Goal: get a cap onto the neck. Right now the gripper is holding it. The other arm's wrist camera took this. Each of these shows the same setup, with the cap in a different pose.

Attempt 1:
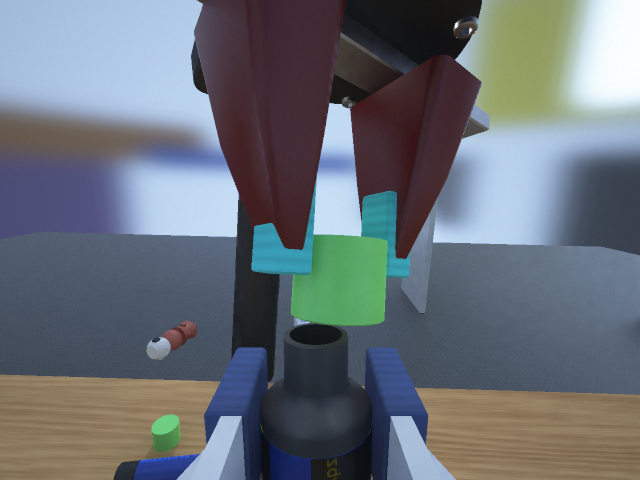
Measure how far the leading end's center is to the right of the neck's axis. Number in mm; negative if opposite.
5.0
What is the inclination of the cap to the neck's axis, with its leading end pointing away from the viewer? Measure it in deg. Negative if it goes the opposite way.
-9
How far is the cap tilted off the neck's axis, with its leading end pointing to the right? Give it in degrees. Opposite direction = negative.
-3
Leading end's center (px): [336, 316]

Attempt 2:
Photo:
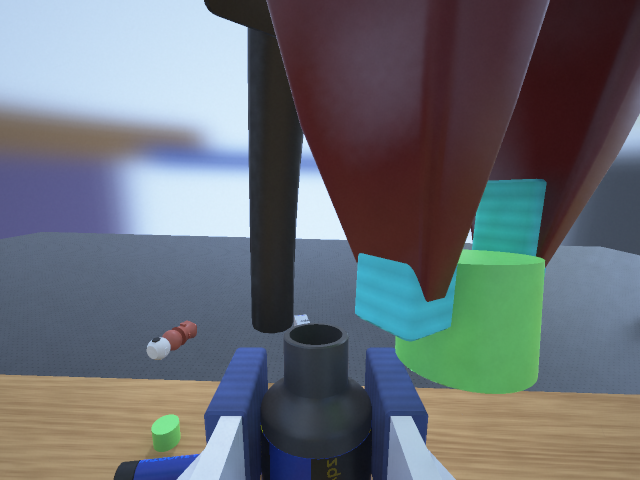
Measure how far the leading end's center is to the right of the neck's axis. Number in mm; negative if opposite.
28.3
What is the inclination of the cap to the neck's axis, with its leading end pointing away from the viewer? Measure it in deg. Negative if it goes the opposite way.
0
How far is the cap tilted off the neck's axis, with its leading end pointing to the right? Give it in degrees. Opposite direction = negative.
0
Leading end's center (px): [459, 358]

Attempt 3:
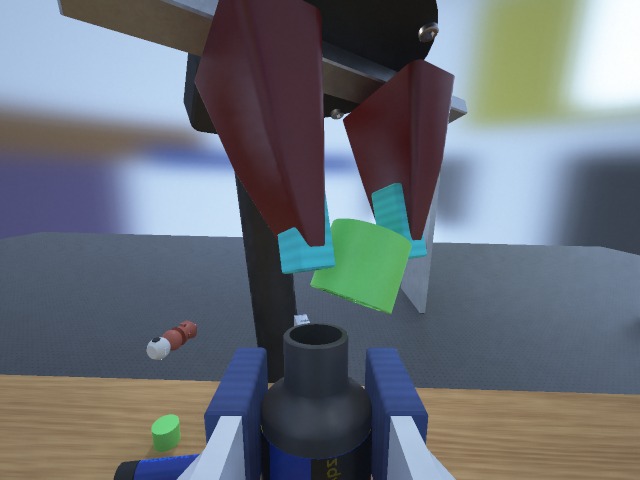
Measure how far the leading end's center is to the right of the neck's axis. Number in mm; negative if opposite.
8.2
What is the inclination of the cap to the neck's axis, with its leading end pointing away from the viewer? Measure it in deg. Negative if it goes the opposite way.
-16
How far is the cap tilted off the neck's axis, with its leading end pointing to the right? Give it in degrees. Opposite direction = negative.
-19
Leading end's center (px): [349, 299]

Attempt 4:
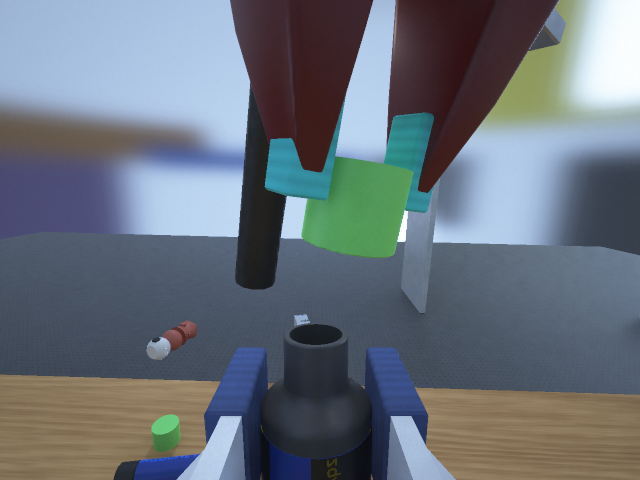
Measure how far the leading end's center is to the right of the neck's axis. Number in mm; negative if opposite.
7.3
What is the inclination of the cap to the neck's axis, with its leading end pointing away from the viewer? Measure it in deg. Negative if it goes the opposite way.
8
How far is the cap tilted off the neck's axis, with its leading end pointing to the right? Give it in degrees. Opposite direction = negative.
-10
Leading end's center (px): [347, 243]

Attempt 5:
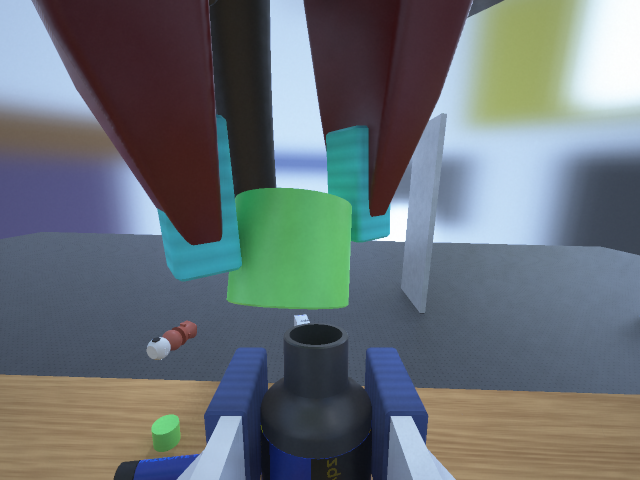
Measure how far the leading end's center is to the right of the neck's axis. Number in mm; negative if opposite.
-5.6
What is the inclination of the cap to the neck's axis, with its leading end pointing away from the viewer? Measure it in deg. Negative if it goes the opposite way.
-11
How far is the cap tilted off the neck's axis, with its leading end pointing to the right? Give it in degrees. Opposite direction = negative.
-4
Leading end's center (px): [288, 302]

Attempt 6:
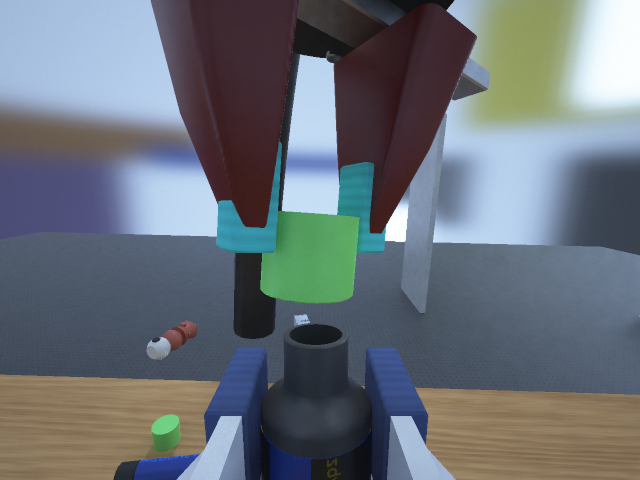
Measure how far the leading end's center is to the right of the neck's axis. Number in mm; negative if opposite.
-2.1
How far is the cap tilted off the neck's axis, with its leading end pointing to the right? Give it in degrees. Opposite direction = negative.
-4
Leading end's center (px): [306, 290]

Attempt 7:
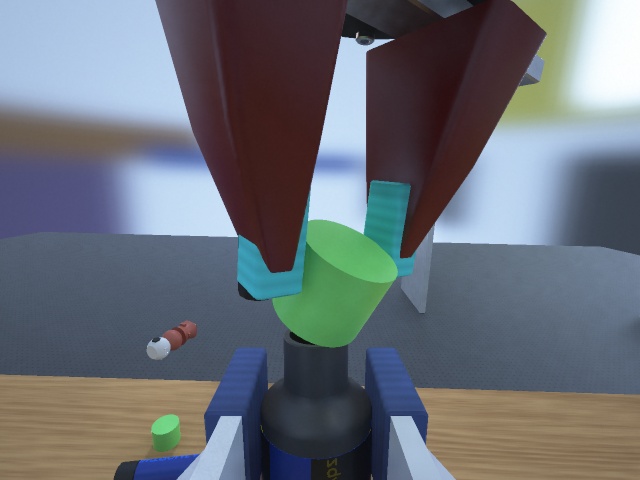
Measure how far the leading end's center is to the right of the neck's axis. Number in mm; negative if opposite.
0.1
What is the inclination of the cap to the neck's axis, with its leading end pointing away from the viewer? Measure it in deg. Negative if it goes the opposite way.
24
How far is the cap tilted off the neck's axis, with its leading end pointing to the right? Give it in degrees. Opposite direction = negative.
-24
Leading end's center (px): [316, 309]

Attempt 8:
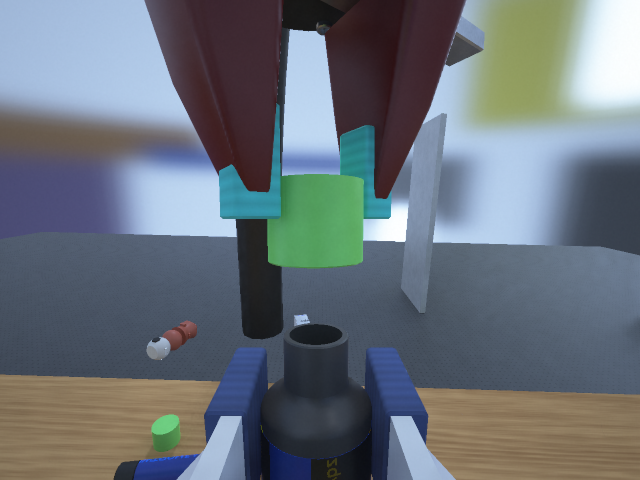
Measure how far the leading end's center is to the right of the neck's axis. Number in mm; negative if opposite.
0.0
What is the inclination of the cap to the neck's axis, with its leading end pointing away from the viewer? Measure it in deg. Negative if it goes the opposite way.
0
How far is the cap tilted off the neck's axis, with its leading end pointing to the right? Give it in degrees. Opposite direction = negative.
0
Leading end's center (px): [315, 260]
